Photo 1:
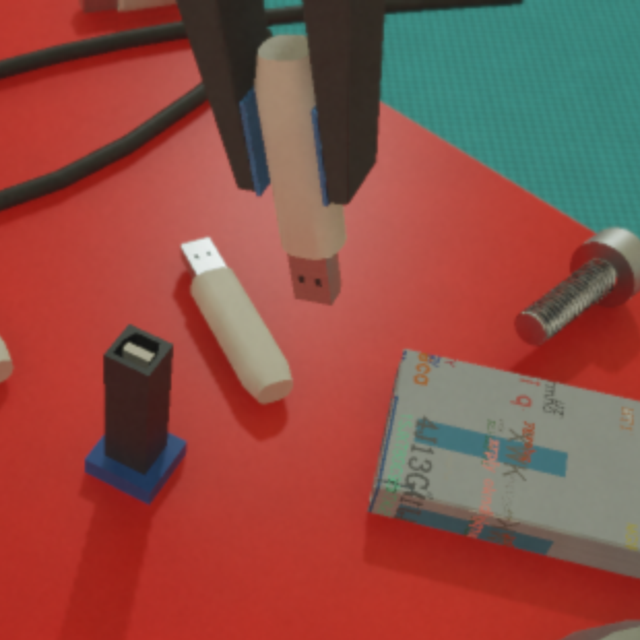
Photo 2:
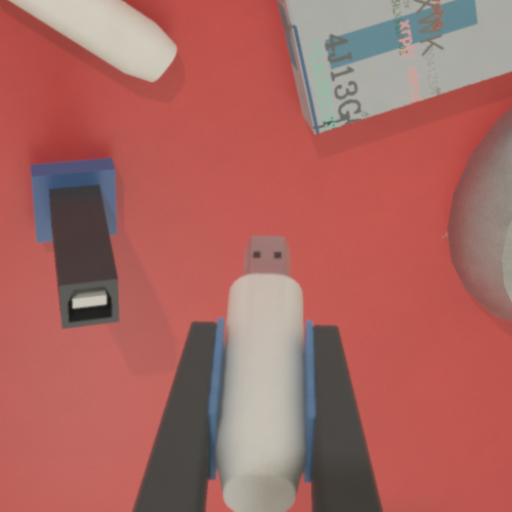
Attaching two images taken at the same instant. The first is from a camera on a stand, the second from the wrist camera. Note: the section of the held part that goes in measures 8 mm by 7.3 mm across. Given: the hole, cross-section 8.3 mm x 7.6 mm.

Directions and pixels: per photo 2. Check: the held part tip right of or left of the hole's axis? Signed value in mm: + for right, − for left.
33.6
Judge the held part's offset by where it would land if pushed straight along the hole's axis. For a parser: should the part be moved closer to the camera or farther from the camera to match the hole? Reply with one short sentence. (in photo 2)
It should be moved farther from the camera.
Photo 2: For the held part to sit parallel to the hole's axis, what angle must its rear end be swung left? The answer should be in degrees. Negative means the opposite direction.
-15
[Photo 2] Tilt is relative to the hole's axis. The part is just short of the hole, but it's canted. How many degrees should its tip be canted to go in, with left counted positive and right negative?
+15°
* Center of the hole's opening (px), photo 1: (138, 349)
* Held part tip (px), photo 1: (320, 291)
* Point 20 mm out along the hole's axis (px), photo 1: (140, 280)
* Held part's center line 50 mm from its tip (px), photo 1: (288, 59)
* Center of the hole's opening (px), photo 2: (89, 304)
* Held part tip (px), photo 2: (267, 251)
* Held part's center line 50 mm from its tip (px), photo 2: (259, 481)
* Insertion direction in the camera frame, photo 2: [-0.26, -0.45, 0.85]
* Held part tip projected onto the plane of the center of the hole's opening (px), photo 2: (246, 202)
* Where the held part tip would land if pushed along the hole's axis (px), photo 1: (308, 347)
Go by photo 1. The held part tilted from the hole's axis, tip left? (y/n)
No
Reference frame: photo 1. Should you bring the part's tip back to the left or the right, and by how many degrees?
The left, 15°
